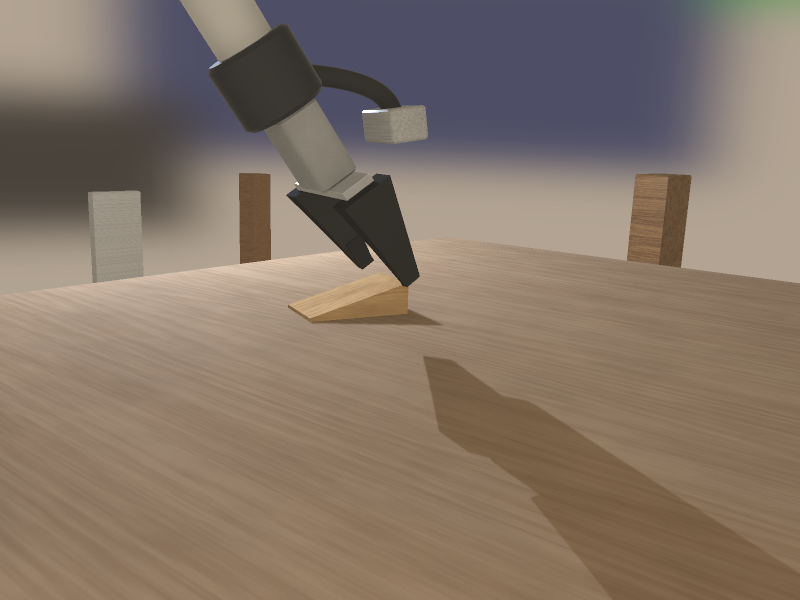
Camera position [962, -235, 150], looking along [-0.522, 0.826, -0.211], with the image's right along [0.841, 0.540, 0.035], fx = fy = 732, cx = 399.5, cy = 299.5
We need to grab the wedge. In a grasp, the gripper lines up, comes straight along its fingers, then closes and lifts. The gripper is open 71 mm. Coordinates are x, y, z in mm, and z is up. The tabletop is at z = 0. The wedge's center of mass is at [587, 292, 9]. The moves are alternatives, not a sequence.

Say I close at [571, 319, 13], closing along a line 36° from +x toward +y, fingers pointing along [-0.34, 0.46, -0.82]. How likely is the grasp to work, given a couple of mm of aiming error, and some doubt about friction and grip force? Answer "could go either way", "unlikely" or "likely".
unlikely

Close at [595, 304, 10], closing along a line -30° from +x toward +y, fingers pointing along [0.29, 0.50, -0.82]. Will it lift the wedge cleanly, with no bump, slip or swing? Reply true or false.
true

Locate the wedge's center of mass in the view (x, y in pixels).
[360, 299]

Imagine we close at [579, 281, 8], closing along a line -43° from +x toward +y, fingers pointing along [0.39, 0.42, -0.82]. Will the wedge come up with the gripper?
Yes.

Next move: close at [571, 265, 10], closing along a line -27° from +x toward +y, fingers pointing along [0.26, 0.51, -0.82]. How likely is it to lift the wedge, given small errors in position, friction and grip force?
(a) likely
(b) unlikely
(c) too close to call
c

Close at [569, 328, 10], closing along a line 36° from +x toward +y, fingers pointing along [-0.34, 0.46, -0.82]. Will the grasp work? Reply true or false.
false

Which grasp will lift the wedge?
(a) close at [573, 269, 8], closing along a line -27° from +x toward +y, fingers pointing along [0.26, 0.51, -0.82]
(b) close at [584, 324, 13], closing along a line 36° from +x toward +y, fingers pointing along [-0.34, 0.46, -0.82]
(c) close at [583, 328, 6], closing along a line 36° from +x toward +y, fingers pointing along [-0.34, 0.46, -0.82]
(a)

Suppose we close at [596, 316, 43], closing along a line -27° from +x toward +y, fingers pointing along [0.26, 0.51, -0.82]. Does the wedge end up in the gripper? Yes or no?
No

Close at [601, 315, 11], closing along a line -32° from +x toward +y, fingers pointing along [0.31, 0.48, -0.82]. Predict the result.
It's held firmly, and lifts cleanly.

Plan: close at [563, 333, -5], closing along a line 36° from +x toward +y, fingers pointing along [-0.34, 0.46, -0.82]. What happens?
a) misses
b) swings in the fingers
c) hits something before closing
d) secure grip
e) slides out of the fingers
c

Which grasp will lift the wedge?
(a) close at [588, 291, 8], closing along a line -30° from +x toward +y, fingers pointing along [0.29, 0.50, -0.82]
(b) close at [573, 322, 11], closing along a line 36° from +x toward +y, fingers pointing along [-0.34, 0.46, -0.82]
(a)
